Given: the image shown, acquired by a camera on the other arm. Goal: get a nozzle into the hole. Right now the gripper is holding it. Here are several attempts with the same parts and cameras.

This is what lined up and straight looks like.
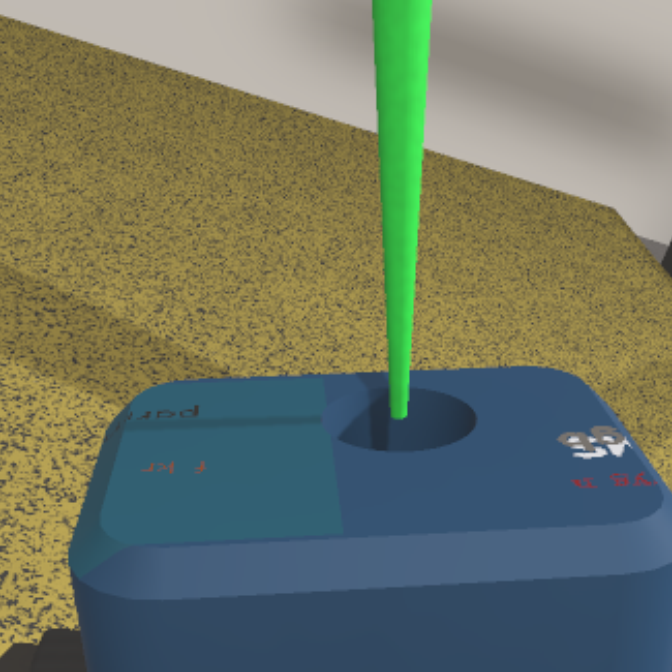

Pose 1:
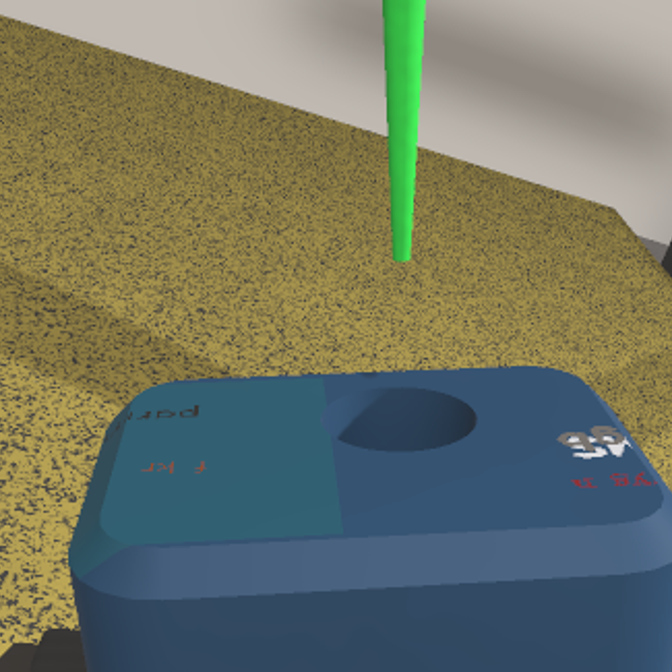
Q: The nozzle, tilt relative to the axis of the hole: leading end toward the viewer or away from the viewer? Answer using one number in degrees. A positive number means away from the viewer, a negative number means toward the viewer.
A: 0
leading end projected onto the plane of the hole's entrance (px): [400, 420]

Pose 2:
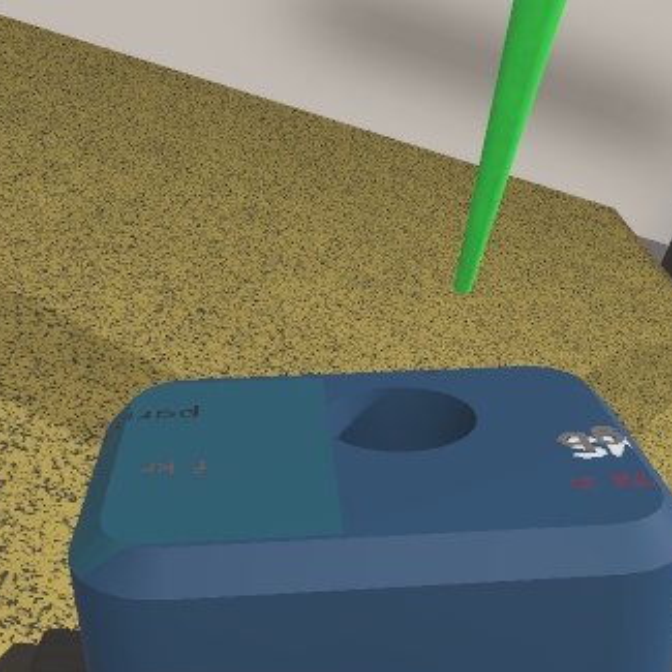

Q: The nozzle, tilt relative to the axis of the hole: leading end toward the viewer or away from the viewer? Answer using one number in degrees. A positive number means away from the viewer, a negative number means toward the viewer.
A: 16
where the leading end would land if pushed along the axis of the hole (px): [457, 402]
